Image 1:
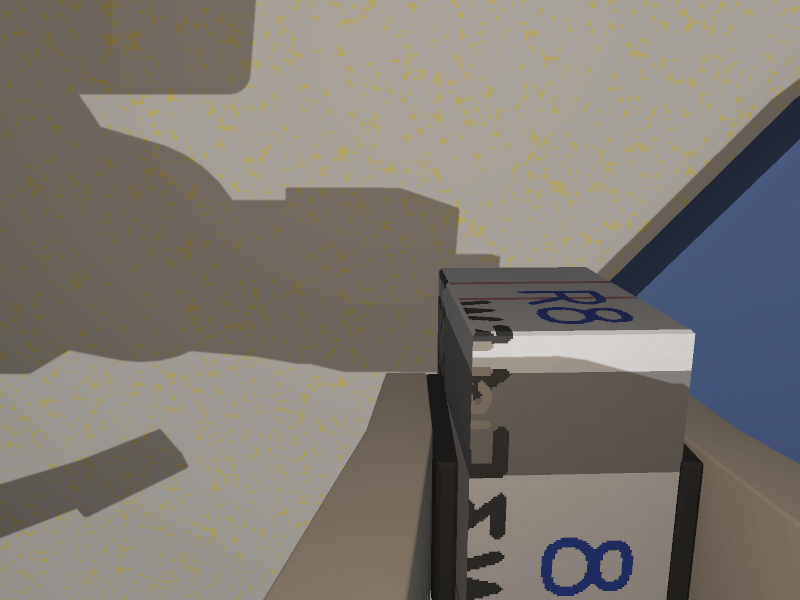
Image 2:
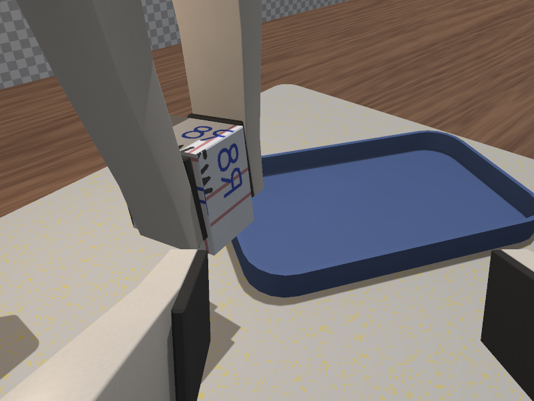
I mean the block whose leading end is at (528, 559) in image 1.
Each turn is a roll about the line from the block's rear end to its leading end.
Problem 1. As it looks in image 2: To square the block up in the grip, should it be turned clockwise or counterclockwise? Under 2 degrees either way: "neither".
counterclockwise

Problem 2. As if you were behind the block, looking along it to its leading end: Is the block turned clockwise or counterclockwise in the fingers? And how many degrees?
counterclockwise, 2 degrees

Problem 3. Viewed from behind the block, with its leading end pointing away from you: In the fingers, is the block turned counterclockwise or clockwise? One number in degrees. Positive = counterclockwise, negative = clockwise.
2
